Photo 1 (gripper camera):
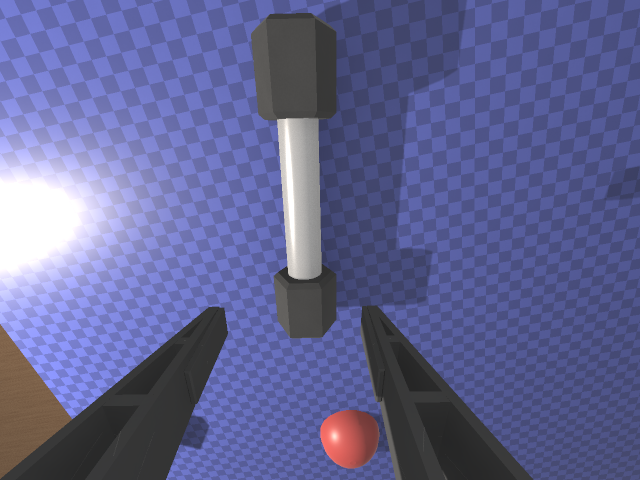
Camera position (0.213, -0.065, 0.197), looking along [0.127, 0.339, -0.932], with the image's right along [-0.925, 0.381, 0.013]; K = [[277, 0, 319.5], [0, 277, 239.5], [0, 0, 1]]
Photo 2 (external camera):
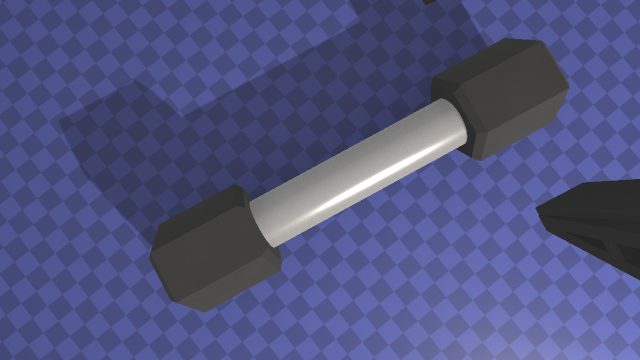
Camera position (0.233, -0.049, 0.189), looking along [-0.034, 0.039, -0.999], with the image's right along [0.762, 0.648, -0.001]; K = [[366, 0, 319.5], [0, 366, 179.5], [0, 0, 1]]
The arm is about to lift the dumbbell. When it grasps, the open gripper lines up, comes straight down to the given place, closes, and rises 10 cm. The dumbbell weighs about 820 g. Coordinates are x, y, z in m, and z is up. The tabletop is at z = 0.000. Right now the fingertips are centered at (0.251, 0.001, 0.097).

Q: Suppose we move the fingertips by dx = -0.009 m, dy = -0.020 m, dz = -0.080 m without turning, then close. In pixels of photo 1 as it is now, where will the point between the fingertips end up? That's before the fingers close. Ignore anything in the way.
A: (302, 217)

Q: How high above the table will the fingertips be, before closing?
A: 0.017 m

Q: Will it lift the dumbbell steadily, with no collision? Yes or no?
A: Yes

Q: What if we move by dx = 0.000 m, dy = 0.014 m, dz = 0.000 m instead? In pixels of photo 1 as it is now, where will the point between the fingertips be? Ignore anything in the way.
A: (306, 343)

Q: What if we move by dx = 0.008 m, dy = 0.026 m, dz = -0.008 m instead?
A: (301, 354)

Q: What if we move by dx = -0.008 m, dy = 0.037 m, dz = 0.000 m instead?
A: (341, 374)

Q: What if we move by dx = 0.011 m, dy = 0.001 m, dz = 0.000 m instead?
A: (271, 329)
